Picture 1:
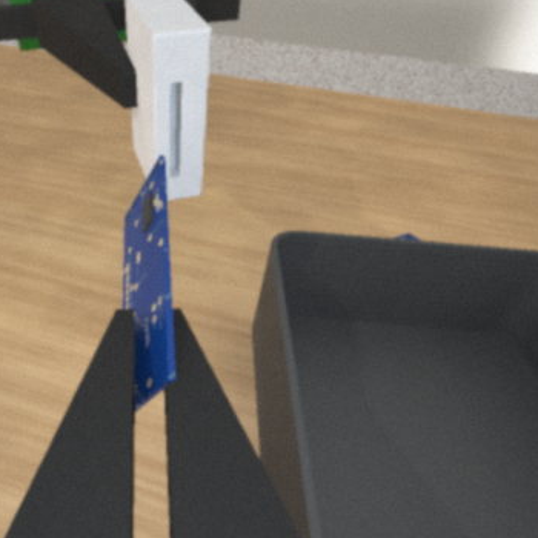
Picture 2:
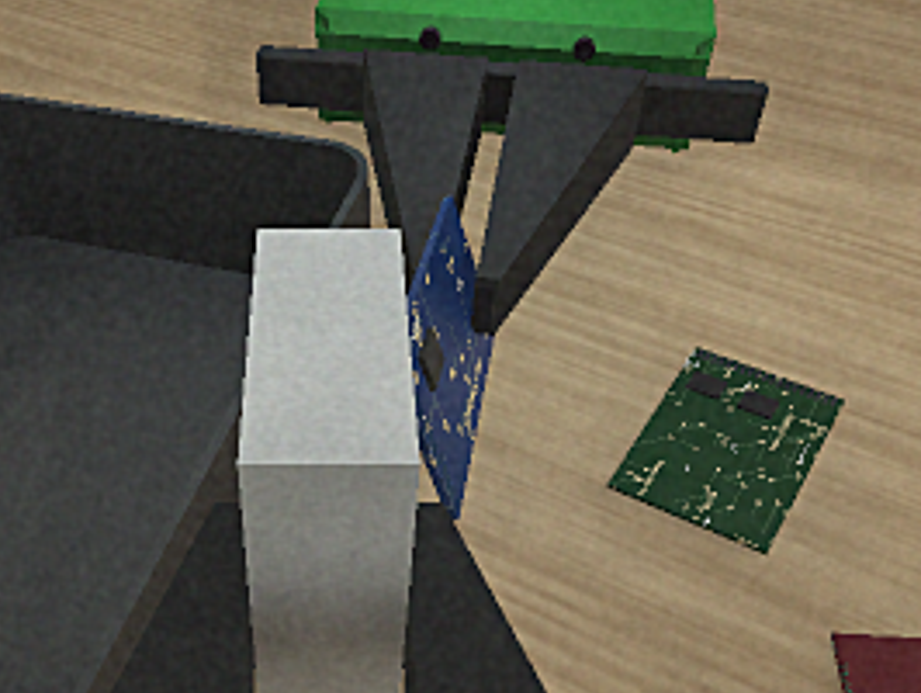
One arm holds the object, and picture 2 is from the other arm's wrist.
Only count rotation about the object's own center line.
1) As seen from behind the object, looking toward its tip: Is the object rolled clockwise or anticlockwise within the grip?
clockwise
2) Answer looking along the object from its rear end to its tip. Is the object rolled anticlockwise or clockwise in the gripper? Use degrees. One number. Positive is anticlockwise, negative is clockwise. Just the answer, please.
-24
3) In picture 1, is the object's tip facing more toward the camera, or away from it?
away
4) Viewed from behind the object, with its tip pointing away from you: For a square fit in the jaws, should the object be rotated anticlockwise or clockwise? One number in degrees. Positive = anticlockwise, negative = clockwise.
24
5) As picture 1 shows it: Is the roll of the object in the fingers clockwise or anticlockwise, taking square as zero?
clockwise
